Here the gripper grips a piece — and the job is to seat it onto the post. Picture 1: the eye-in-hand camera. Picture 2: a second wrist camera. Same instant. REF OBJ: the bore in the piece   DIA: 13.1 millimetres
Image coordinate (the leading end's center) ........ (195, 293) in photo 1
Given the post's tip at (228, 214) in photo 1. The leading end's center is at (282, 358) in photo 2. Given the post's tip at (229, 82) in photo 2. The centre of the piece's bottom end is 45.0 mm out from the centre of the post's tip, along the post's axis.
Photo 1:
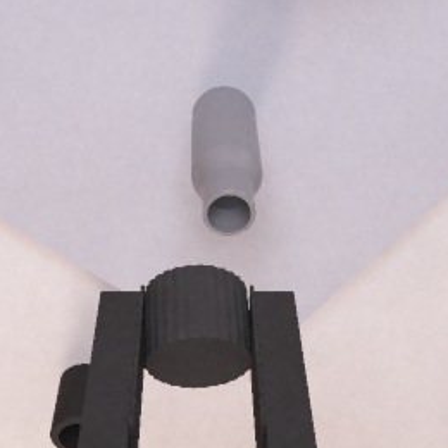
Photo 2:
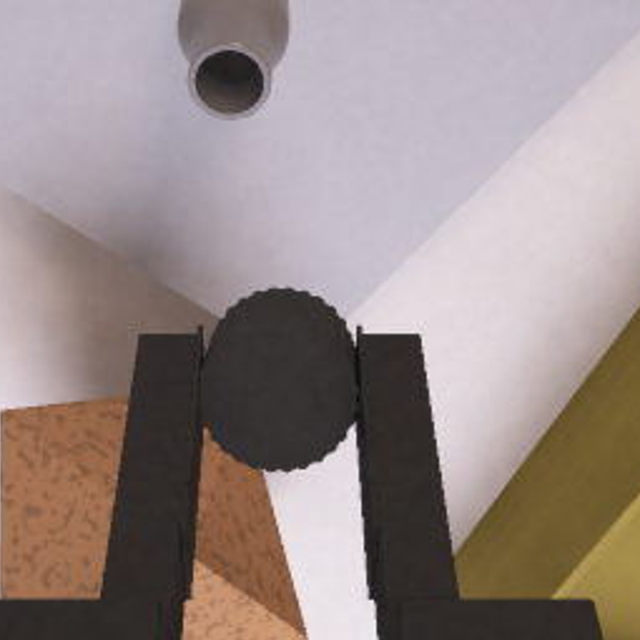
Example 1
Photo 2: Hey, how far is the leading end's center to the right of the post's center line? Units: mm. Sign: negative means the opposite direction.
7.7

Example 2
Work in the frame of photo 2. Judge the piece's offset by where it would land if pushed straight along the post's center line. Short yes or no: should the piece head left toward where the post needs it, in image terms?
Yes

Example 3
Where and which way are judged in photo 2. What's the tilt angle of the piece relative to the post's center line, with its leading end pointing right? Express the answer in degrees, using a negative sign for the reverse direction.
3

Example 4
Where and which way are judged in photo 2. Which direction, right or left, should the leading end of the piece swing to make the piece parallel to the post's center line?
left

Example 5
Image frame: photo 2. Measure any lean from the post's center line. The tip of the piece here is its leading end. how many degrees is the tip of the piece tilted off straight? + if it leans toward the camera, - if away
-20°

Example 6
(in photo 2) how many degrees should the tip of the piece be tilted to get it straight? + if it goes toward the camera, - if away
+20°

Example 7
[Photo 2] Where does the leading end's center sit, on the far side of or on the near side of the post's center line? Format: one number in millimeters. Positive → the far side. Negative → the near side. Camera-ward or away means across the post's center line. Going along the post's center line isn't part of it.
12.2

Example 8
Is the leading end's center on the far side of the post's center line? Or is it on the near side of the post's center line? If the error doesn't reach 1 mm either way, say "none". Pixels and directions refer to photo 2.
far side
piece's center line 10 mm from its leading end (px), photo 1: (197, 346)
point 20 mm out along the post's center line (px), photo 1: (231, 267)
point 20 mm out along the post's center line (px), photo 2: (224, 154)
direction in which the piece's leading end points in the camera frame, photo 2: [0.04, -0.33, 0.94]
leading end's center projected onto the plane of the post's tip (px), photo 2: (281, 163)
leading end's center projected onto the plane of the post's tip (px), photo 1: (195, 162)

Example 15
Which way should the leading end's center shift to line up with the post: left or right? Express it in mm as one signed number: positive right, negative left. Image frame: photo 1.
6.7

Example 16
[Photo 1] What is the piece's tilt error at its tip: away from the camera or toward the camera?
The tip is off by 20° toward the camera.

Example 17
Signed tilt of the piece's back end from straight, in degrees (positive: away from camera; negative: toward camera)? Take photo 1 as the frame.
+20°
